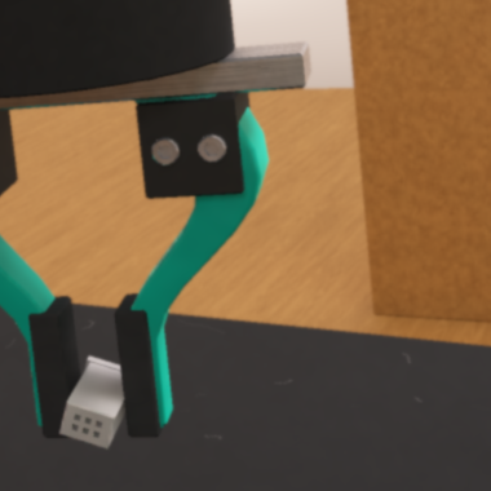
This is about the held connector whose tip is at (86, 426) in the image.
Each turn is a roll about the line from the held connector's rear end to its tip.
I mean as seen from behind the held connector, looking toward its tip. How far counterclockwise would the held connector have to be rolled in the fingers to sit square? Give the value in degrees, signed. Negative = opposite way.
-20
